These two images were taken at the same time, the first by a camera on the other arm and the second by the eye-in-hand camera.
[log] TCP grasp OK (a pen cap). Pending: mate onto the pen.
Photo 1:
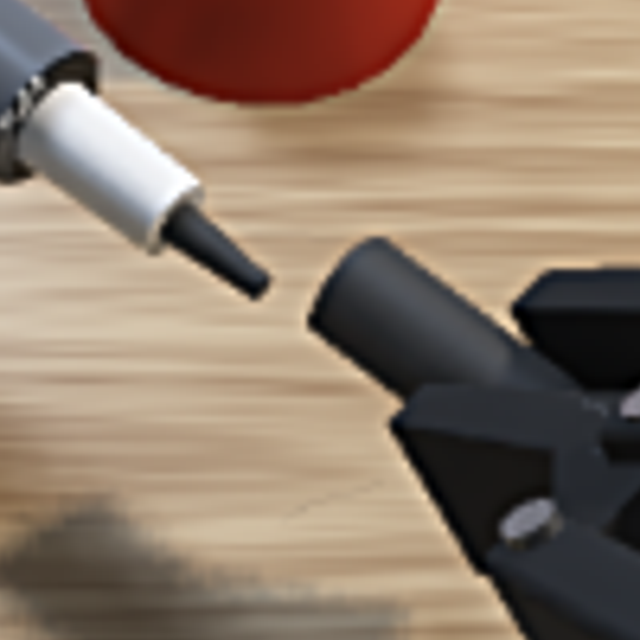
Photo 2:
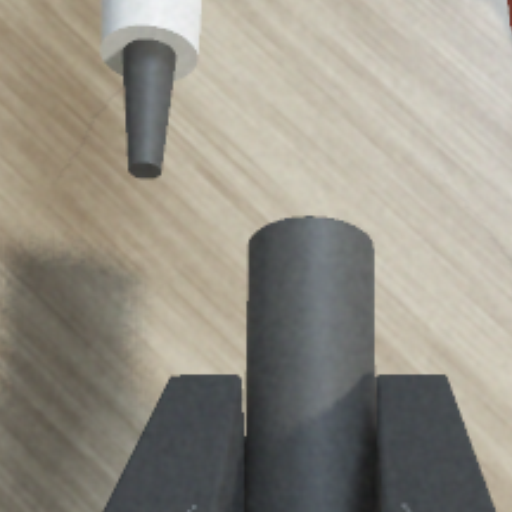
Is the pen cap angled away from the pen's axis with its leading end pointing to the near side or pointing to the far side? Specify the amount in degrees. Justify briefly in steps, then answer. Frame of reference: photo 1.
If it were straight, the pen cap would be seen about 72° from end-on
It's seen about 72° from end-on
Its back end leans 72 - 72 = 0°
So: 0 deg
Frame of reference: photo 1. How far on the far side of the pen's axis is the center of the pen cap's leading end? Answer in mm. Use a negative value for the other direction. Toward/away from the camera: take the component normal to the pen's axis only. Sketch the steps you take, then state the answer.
Photo 1: leading end at [345, 282], pen at [262, 288]
Photo 2: leading end at [311, 244], pen at [144, 170]
Let g be the gap along the axis, d the offset away from photo 1's camera, and s the offset downward in photo 1
s ≈ -5.1 mm
In photo 1 it looks 5.8 mm out along the axis: 0.94 g + 0.33 d = 5.8
In photo 2 it looks 14.9 mm across the axis (right is positive): 0.63 d - 0.78 s = 14.9
Solving: g = 0.1 mm, d = 17.3 mm
So: 17.3
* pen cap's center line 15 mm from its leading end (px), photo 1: [467, 376]
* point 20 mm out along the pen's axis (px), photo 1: [434, 422]
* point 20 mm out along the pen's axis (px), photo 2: [135, 406]
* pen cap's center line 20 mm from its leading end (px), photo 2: [310, 458]
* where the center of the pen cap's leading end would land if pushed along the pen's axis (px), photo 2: [311, 243]
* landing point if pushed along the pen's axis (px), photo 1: [344, 281]
